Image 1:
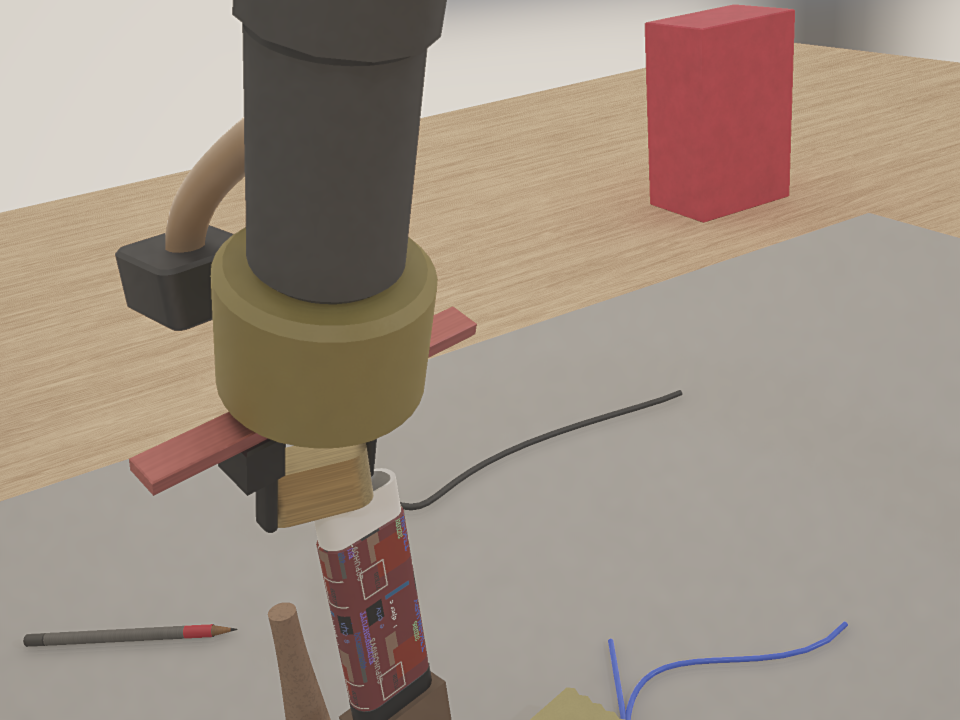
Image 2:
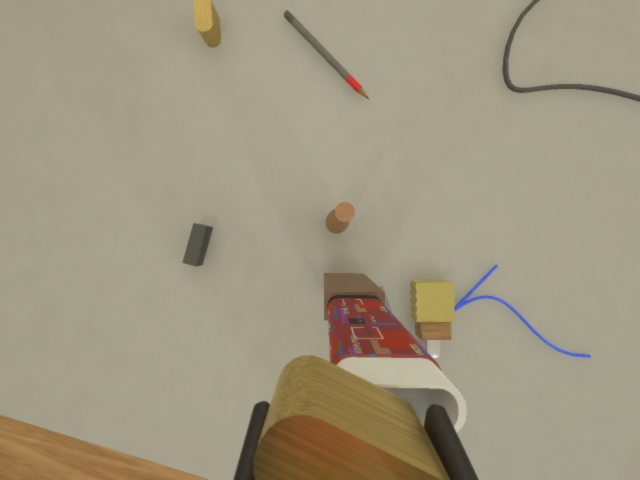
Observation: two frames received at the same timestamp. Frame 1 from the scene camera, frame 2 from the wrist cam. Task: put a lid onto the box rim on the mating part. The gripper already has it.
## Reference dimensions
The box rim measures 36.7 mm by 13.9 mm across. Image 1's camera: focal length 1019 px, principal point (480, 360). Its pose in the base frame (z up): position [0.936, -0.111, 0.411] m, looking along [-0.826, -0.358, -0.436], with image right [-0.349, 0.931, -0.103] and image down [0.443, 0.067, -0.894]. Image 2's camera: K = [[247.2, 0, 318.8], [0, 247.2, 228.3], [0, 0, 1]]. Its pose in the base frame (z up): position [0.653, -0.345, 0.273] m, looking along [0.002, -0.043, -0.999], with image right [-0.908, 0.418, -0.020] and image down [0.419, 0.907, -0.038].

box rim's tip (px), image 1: (354, 491)
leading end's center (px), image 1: (319, 505)
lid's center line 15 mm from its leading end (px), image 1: (313, 471)
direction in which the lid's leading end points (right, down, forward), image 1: [0.07, 0.88, 0.46]
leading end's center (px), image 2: (346, 407)
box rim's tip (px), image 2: (400, 409)
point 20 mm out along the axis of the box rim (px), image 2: (431, 478)
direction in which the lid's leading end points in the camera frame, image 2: [0.02, 0.00, 1.00]
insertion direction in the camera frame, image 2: [0.02, 0.04, 1.00]
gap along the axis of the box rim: 1.5 mm
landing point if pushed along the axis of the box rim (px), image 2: (346, 403)
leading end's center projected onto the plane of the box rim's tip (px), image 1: (319, 508)
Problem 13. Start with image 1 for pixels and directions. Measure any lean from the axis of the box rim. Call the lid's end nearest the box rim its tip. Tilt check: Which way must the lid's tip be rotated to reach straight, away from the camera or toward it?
The tip must be rotated 2° toward the camera.
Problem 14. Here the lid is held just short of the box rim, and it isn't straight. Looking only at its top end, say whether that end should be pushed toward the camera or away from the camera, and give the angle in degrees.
Away from the camera, 2°
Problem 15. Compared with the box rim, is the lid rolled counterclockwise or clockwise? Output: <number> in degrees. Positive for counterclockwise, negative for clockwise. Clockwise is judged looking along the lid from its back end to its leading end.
-26
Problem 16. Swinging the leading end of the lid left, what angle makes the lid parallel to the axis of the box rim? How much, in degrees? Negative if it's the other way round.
-1
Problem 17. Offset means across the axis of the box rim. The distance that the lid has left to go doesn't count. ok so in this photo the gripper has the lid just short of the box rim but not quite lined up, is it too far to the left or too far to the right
too far to the left
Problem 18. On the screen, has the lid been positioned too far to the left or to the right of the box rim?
It has been positioned too far to the left.
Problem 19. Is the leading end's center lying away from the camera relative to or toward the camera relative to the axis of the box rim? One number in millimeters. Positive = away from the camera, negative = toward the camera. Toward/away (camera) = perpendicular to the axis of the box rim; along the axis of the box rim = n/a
-6.7
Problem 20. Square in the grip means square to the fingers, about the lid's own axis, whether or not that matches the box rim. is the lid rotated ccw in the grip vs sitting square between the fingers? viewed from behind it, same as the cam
no
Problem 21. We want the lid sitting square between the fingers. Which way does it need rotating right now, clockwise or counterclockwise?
It needs rotating counterclockwise, by 26°.
